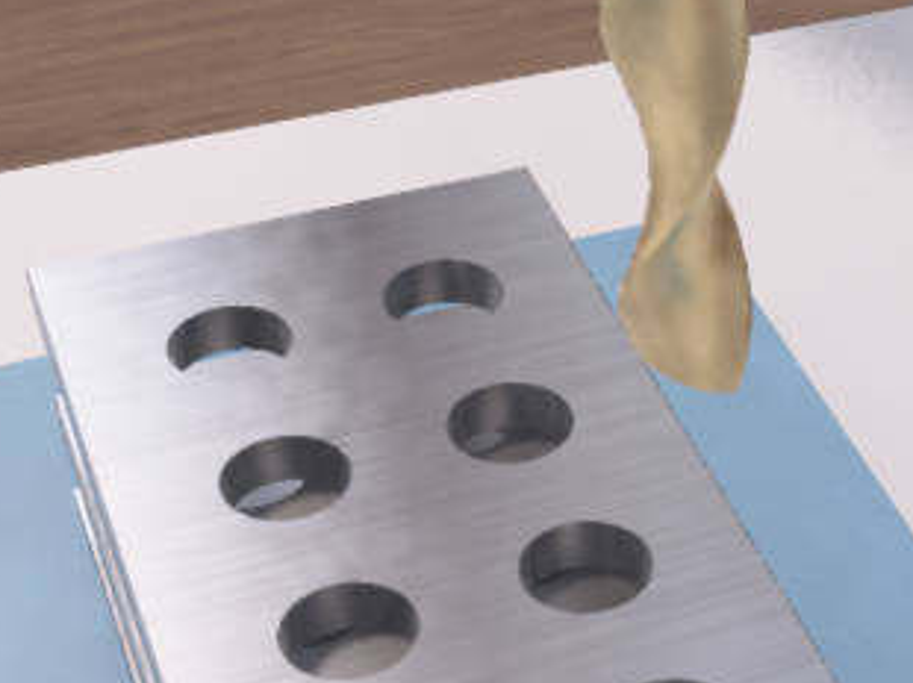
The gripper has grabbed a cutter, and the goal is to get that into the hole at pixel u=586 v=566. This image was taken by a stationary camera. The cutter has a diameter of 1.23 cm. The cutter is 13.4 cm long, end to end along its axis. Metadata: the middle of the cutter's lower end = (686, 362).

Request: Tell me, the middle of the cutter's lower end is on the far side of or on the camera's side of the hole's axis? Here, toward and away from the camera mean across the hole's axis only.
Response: Camera's side
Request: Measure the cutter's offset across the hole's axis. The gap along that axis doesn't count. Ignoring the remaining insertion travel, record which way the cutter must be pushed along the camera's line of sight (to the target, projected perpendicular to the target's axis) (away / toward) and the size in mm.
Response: Away, 2.2 mm
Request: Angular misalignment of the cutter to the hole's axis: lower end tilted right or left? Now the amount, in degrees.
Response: 1.1 degrees right
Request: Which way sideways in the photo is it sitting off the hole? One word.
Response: right
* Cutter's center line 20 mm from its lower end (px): (680, 192)
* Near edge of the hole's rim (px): (586, 613)
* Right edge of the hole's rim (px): (653, 564)
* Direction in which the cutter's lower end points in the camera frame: [-0.03, 0.70, 0.71]
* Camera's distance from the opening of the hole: 25.1 cm
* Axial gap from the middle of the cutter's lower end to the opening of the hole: 27.7 mm
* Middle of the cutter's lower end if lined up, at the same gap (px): (575, 349)
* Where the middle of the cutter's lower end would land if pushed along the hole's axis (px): (688, 578)
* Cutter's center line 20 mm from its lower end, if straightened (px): (684, 183)
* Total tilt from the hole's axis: 4.2 degrees
